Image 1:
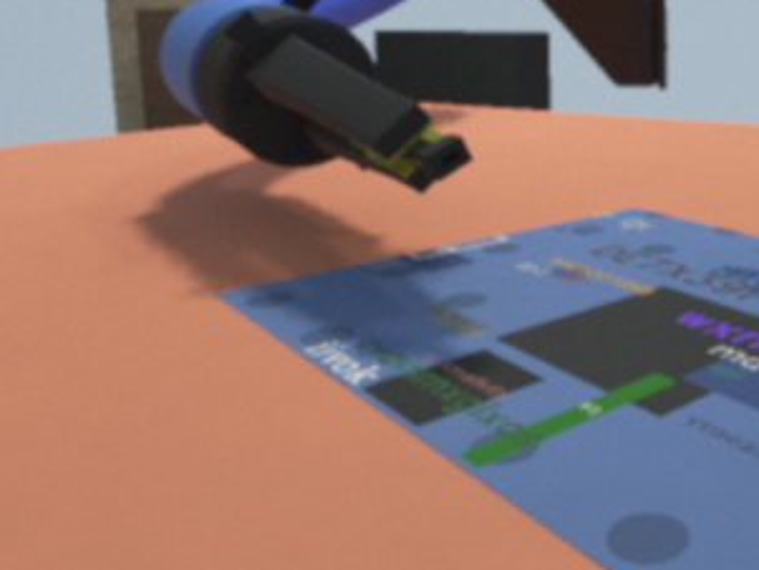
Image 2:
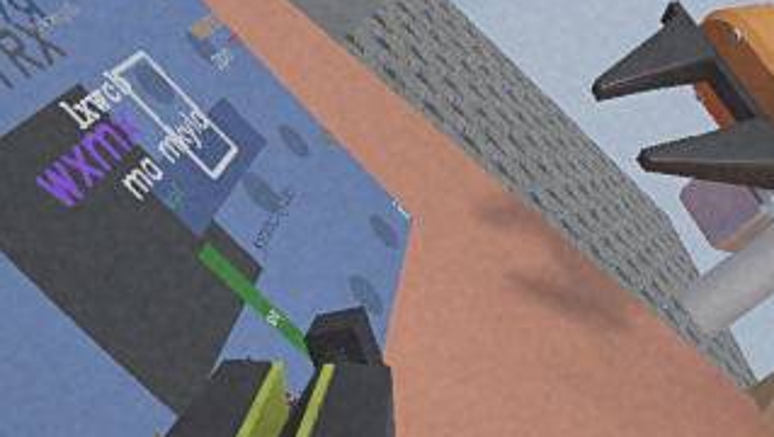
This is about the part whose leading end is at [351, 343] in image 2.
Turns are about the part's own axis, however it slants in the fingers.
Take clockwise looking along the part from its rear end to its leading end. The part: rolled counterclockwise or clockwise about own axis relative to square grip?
counterclockwise
